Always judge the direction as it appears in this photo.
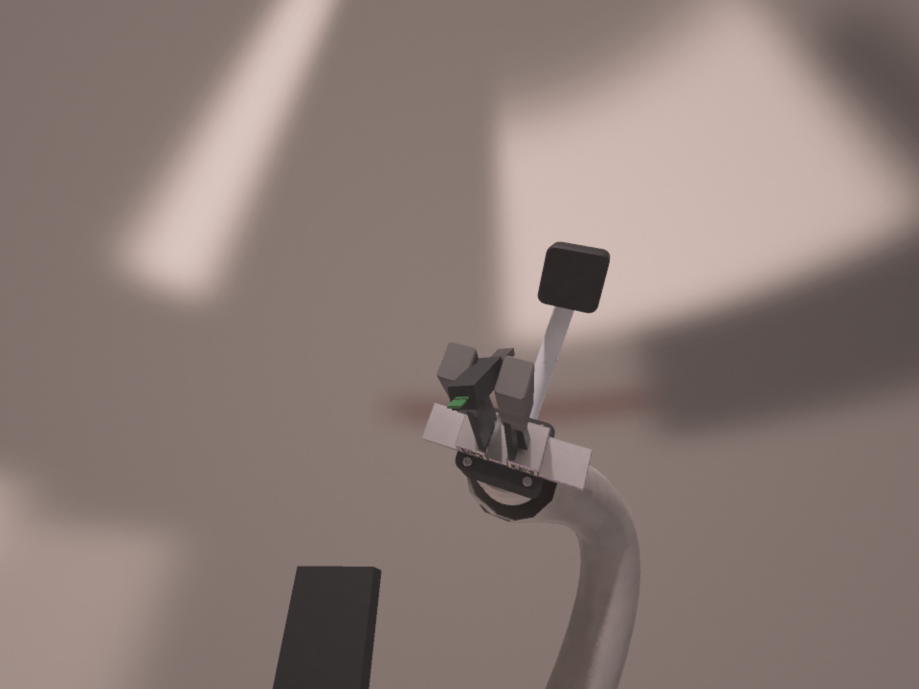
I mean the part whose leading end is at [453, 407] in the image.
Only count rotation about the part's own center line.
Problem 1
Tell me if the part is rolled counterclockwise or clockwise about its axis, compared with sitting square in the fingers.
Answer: counterclockwise
